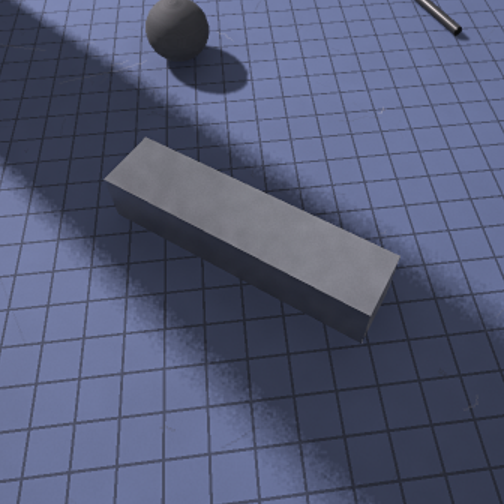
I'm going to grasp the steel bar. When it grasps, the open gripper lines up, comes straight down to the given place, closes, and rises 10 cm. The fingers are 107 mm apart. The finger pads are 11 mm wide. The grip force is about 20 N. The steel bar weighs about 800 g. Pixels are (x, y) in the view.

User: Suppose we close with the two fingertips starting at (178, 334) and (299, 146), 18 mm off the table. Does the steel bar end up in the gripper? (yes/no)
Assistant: yes
